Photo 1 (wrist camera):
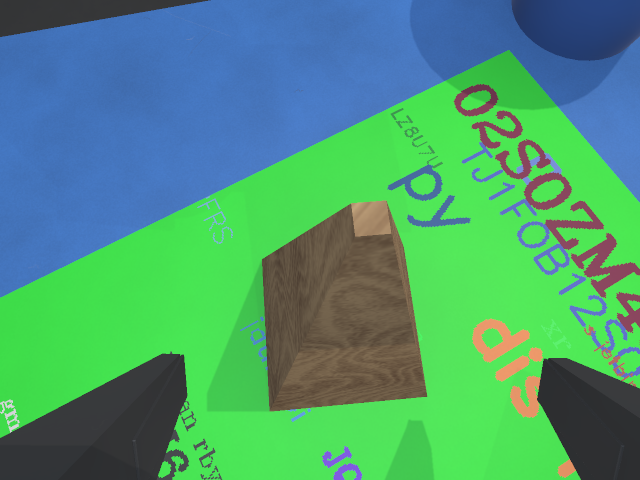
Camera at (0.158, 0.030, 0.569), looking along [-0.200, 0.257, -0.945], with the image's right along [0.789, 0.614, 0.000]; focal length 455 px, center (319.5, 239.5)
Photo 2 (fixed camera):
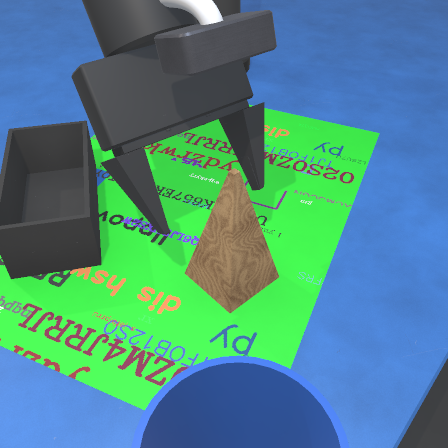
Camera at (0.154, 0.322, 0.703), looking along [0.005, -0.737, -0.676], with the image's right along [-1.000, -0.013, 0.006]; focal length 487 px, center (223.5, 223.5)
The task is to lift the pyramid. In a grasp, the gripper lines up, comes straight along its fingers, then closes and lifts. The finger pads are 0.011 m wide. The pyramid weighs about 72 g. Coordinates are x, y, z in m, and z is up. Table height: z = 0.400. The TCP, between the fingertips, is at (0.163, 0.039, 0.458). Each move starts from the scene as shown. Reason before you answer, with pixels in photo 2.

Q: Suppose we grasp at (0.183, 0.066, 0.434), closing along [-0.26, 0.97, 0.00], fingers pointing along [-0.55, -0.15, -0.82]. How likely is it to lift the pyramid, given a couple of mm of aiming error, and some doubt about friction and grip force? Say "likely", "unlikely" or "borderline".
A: Open fingertips: (177, 221) and (198, 298)
Their height above the table: 0.034 m
Way in: clear.
Between the pads: nothing. They close 0.008 m short of it.
Answer: unlikely

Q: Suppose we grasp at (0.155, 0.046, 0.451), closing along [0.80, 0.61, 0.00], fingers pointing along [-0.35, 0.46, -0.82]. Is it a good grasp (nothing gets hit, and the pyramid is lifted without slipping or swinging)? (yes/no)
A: Open fingertips: (178, 245) and (265, 202)
Their height above the table: 0.051 m
Way in: clear.
The fingers overlap it by 0.013 m from their tips.
Width at the pads: 0.032 m
Once gripped, the pads press on it about 15° from head-on.
Weight: about 72 g
Center of mass: (232, 250)
The pads can hold that.
Answer: yes

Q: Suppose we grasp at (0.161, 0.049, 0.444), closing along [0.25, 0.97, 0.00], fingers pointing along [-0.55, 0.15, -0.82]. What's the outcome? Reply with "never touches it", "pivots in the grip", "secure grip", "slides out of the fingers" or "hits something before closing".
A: Open fingertips: (201, 269) and (231, 198)
Their height above the table: 0.044 m
Way in: clear.
The fingers overlap it by 0.017 m from their tips.
They meet a corner or a slope.
That's too steep for friction to hold.
Answer: slides out of the fingers

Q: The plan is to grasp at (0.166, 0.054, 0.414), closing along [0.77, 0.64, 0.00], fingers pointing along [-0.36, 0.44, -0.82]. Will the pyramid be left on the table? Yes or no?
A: Open fingertips: (167, 288) and (249, 241)
Their height above the table: 0.014 m
Way in: clear.
The fingers overlap it by 0.024 m from their tips.
Width at the pads: 0.050 m
Once gripped, the pads press on it about 15° from head-on.
Weight: about 72 g
Center of mass: (232, 250)
The pads can hold that.
Answer: No

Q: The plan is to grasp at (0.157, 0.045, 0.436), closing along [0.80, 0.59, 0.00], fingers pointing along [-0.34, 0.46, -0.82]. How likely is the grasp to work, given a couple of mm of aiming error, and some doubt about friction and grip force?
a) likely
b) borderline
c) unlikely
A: Open fingertips: (177, 257) and (262, 215)
Their height above the table: 0.036 m
Way in: clear.
The fingers overlap it by 0.016 m from their tips.
Width at the pads: 0.039 m
Once gripped, the pads press on it about 15° from head-on.
Weight: about 72 g
Center of mass: (232, 250)
The pads can hold that.
Answer: a

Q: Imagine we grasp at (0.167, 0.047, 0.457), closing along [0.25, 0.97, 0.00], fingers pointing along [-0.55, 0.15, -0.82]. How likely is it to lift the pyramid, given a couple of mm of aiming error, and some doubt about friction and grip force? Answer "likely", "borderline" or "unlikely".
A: Open fingertips: (192, 255) and (224, 185)
Their height above the table: 0.057 m
Way in: clear.
The fingers overlap it by 0.003 m from their tips.
They meet a corner or a slope.
That's too steep for friction to hold.
Answer: unlikely
